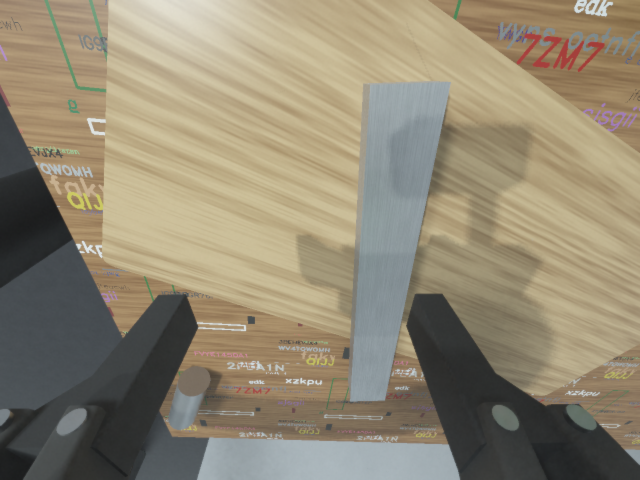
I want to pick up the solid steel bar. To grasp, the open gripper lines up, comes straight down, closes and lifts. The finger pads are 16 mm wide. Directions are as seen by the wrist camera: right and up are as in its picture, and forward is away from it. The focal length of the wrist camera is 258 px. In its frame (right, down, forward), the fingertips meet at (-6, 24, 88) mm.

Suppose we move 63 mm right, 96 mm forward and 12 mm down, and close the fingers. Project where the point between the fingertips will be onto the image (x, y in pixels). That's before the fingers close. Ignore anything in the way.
(400, 291)

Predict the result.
It's held firmly, and lifts cleanly.
